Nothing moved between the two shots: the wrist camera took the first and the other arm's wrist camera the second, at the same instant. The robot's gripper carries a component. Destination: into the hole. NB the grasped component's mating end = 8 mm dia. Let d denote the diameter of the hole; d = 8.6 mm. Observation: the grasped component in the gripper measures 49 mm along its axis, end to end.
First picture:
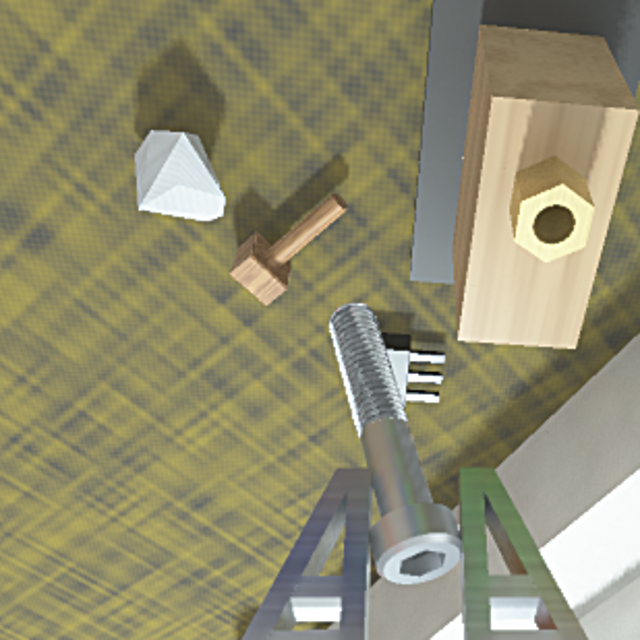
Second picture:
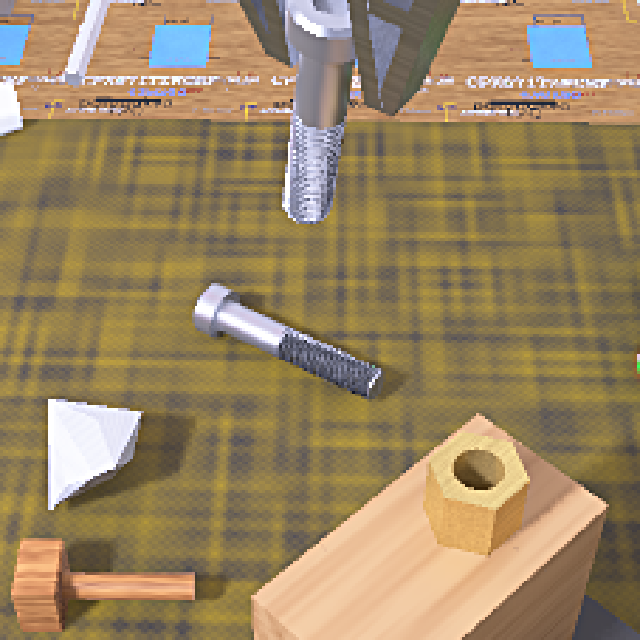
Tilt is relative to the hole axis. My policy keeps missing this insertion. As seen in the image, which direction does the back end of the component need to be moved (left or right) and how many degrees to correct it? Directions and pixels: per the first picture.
Left, 13 degrees
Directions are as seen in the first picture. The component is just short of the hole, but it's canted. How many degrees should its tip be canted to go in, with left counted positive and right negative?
-13°
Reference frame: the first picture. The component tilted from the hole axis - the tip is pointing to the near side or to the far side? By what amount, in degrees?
12° to the near side
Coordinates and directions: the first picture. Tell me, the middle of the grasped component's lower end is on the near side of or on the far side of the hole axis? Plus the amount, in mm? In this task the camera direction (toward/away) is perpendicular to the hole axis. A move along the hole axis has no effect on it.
5.1 mm to the near side
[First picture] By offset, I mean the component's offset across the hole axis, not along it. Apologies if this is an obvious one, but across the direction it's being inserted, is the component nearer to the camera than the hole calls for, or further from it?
nearer
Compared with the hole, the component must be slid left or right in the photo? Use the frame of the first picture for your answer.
Right
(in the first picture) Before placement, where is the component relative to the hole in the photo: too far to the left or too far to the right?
It's too far to the left.
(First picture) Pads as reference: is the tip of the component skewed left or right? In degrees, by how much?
14° left
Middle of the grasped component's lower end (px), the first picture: [352, 318]
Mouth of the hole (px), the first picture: [554, 224]
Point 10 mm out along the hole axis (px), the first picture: [560, 250]
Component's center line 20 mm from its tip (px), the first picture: [377, 407]
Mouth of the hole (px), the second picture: [478, 469]
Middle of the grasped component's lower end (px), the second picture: [307, 204]
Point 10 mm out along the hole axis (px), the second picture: [484, 430]
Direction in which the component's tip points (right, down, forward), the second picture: [-0.02, 0.44, 0.90]
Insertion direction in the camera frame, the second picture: [0.04, 0.68, 0.74]
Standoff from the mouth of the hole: 34.9 mm
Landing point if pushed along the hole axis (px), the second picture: [306, 355]
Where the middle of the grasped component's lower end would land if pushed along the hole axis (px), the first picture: [361, 219]
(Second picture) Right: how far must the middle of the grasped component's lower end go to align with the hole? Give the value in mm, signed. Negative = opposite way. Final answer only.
30.7
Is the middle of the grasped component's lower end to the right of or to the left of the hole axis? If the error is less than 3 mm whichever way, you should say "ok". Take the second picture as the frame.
Left
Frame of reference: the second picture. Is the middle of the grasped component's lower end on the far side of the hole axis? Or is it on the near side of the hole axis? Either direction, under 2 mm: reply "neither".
Far side
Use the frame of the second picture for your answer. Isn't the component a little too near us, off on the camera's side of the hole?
No
